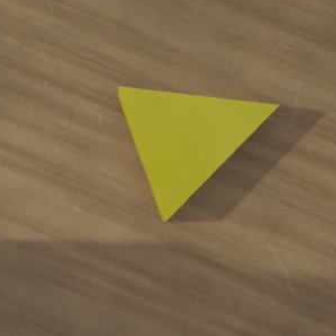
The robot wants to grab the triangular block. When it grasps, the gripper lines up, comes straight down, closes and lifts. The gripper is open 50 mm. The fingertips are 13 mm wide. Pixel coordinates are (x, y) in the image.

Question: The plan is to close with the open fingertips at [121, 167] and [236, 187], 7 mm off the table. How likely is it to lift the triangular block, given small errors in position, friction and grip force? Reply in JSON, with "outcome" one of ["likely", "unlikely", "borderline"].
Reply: {"outcome": "borderline"}
